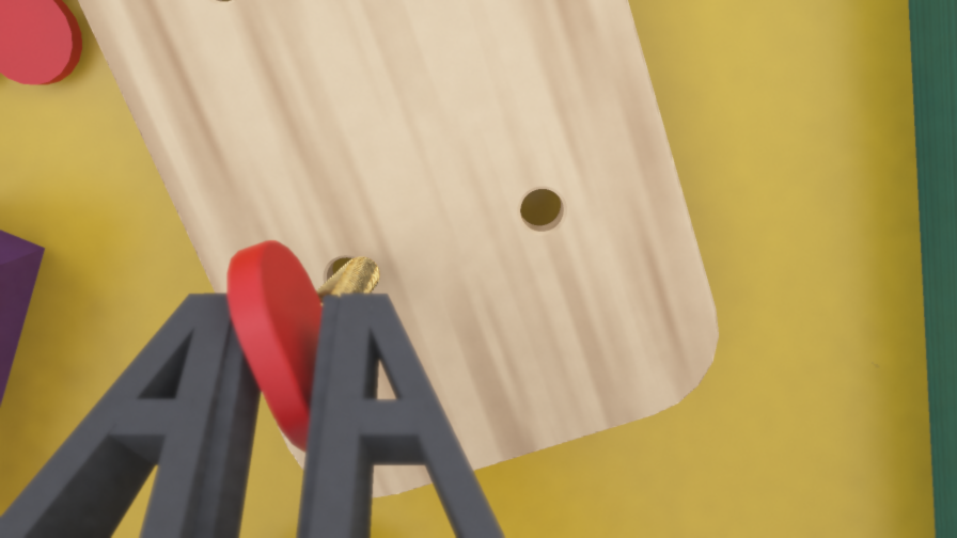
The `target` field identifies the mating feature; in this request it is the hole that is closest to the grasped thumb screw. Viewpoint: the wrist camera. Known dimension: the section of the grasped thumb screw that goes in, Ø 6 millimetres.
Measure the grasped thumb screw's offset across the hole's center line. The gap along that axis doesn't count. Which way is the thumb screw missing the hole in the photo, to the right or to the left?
It's missing it to the right.
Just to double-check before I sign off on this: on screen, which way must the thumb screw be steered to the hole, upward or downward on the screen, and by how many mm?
Downward, 1.4 mm
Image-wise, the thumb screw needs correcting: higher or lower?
Lower
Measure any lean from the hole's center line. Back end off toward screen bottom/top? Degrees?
Toward screen top, 3°
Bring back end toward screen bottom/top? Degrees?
Toward screen bottom, 3°
